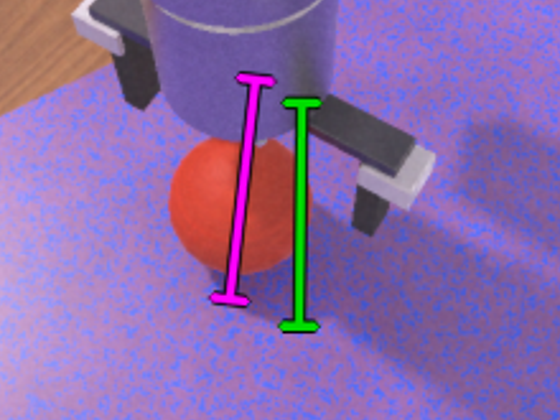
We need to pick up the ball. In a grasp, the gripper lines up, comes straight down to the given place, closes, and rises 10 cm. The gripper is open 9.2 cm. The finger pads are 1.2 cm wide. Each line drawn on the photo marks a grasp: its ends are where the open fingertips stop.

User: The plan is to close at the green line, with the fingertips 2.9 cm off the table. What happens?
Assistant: It slips out as the fingers close.
